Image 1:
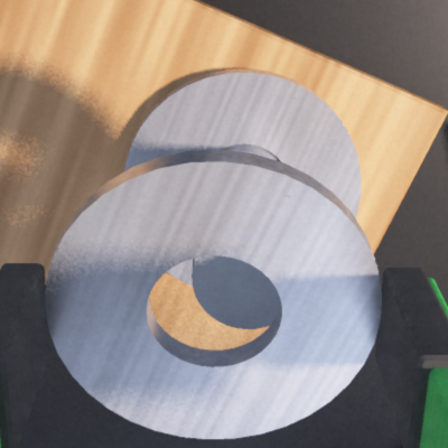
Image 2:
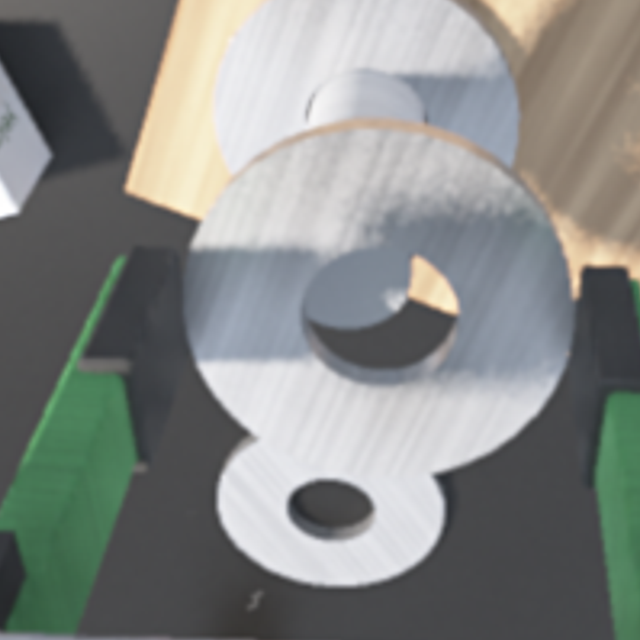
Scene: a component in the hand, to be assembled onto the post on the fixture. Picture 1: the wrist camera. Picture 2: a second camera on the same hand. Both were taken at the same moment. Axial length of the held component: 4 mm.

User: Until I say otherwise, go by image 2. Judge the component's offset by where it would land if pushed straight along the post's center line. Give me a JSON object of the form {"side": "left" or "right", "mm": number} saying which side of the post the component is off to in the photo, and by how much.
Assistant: {"side": "right", "mm": 5}
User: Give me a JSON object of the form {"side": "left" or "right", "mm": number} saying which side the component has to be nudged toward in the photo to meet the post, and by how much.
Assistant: {"side": "left", "mm": 5}
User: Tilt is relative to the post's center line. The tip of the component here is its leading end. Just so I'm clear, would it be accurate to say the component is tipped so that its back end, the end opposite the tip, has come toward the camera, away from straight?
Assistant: Yes
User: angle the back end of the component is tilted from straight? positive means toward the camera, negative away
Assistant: +8°
